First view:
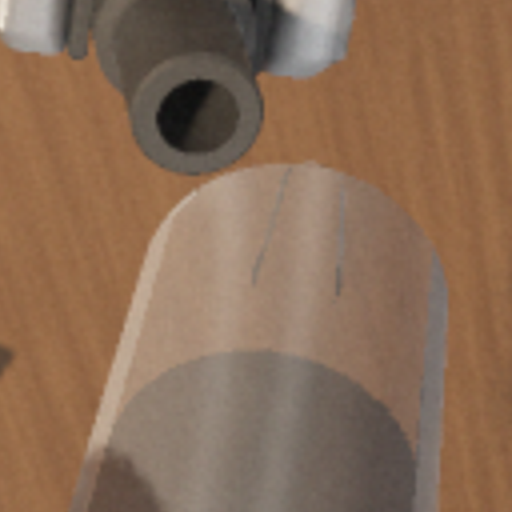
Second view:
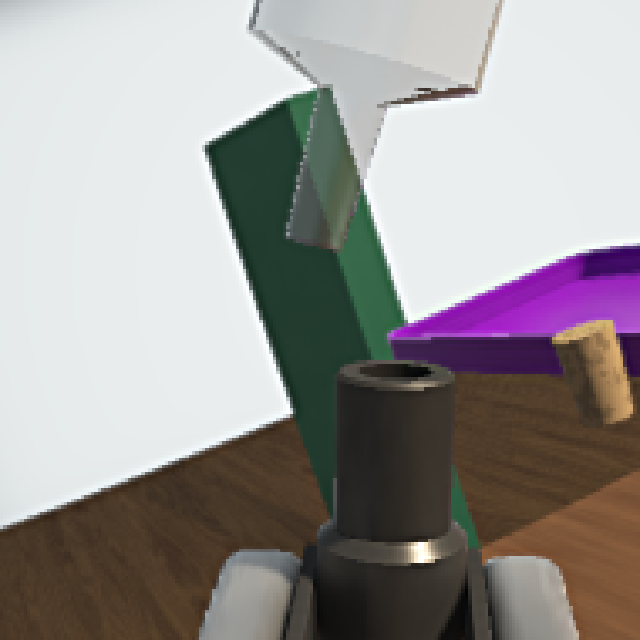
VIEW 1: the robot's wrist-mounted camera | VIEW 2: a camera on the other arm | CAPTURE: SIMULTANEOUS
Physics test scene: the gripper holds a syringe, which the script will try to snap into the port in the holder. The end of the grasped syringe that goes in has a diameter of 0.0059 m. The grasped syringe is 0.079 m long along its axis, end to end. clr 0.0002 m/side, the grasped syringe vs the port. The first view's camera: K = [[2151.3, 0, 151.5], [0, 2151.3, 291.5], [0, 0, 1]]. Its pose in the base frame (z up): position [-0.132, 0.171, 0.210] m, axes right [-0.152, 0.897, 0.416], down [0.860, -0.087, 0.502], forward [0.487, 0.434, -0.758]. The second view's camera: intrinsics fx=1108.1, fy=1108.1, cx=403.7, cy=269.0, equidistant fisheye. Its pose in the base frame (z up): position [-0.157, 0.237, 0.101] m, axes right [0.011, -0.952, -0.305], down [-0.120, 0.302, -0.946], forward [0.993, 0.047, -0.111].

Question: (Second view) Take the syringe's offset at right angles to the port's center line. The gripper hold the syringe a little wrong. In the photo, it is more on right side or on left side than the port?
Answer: Left side
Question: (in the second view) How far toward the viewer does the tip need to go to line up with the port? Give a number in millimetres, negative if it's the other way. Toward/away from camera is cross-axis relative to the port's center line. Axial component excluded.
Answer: 0.4
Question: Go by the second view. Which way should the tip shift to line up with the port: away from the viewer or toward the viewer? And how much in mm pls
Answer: 0.4 mm toward
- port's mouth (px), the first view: (197, 117)
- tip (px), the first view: (312, 192)
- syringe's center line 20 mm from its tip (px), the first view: (286, 337)
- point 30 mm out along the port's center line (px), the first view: (255, 326)
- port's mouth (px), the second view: (395, 371)
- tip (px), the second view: (313, 243)
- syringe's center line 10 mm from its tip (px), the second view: (345, 126)
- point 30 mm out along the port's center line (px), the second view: (402, 10)
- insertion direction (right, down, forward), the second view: [-0.02, 0.99, 0.12]
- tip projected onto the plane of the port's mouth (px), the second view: (312, 369)
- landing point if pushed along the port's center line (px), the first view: (288, 126)
